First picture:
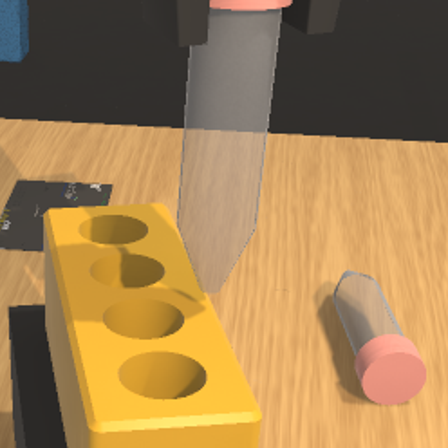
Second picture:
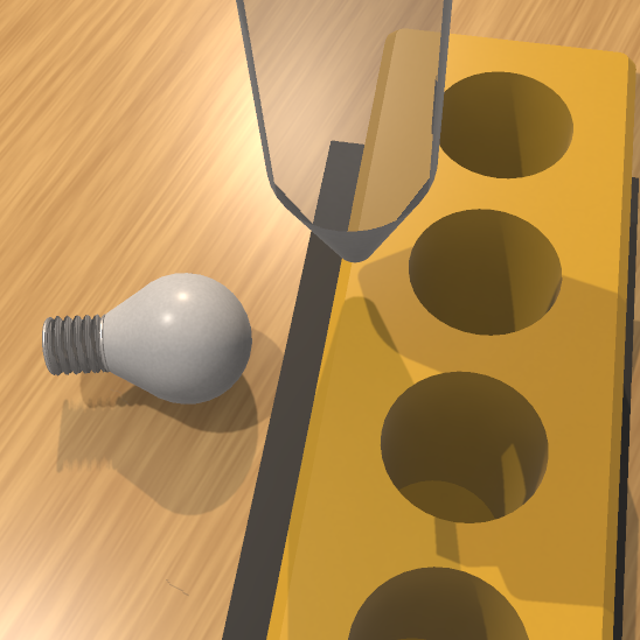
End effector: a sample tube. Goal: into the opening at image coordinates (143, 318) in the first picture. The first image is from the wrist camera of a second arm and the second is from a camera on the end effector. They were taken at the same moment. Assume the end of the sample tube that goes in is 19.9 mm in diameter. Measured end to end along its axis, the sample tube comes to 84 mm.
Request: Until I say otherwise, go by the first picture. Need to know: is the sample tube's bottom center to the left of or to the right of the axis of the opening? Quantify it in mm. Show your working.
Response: Bottom at (209, 289), opening at (143, 318)
Gap along the axis ≈ 5.5 mm
Pushed straight in, it lands at (208, 308)
Its miss has a component of 64.2 px to the right
Scale that way ≈ 3.84 px/mm
Offset = 64.2 / 3.84 = 16.7 mm
Final answer: 16.7 mm right
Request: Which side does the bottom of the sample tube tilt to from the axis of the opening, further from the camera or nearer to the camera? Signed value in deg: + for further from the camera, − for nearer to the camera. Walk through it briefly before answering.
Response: If it were straight, the sample tube would be seen about 62° from end-on
It's seen about 66° from end-on
Its tail end leans 66 - 62 = 4° further from the camera, so its bottom points nearer to the camera
Final answer: -4
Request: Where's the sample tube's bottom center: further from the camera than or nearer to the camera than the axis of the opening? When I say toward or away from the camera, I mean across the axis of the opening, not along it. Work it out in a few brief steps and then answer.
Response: The first picture: bottom at (209, 289), opening at (143, 318)
The second picture: bottom at (355, 246), opening at (485, 270)
Let g be the gap along the axis, d the offset away from the first picture's camera, and s the offset to the right in the first picture
s ≈ 16.7 mm
In the first picture it looks 8.0 mm out along the axis: 0.87 g + 0.5 d - 0.02 s = 8.0
In the second picture it looks -0.6 mm out along the axis: 0.6 g - 0.8 d + 0.1 s = -0.6
Solving: g = 5.6 mm, d = 7.0 mm
Final answer: Further
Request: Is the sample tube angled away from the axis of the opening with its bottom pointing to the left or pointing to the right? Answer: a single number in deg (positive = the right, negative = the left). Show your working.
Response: Bottom at (209, 289)
50 mm back along its center line: (228, 95)
If it were straight, that would be at (225, 99)
The difference has a component of 3.6 px to the right
At about 4.32 px/mm, that's 3.6 / 4.32 = 0.8 mm
Its tail end leans asin(0.8 / 50) = 1° that way, so its bottom points to the left
Final answer: -1
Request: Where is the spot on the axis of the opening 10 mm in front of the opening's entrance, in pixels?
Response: (144, 284)
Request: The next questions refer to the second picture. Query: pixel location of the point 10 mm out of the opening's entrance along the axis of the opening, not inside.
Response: (496, 224)
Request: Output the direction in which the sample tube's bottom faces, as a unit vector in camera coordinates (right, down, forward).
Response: [0.05, 0.36, 0.93]
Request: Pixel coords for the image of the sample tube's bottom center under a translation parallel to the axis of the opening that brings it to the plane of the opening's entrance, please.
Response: (354, 271)
